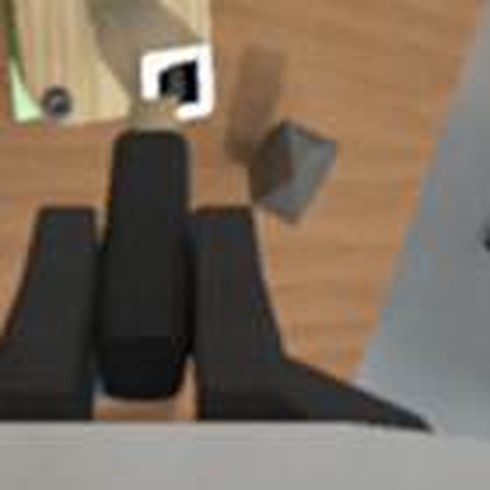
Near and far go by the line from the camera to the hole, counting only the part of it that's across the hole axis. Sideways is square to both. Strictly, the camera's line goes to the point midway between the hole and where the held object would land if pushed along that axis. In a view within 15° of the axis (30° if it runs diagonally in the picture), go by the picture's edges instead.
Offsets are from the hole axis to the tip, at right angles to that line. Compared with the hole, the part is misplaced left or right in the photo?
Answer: Left
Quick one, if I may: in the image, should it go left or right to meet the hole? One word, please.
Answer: right
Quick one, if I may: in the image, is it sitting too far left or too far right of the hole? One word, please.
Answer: left
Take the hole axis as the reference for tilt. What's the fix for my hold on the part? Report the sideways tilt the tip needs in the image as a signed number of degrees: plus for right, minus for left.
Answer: -17.0°
